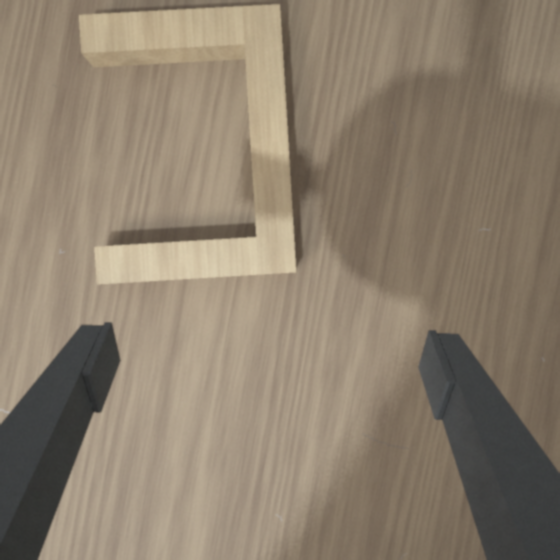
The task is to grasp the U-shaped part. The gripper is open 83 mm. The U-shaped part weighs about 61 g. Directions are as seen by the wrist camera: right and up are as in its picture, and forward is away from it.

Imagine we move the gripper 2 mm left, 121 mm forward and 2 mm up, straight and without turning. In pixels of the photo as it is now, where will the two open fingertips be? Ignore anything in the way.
(191, 308) and (351, 312)

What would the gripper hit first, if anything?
Nothing

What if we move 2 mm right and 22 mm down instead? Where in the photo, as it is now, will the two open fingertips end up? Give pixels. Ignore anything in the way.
(123, 422) and (429, 428)

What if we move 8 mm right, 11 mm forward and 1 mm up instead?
(155, 334) and (437, 341)

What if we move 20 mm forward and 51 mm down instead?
(138, 497) and (404, 502)

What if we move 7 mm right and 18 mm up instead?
(142, 273) and (448, 281)
